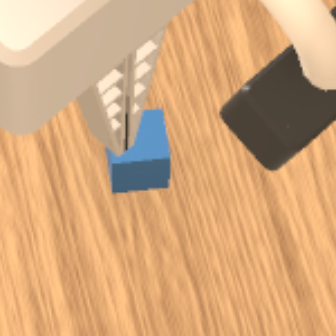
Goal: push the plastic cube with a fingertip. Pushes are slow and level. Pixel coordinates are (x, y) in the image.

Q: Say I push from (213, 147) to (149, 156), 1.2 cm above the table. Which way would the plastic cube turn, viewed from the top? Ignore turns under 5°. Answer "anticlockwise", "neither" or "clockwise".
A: clockwise
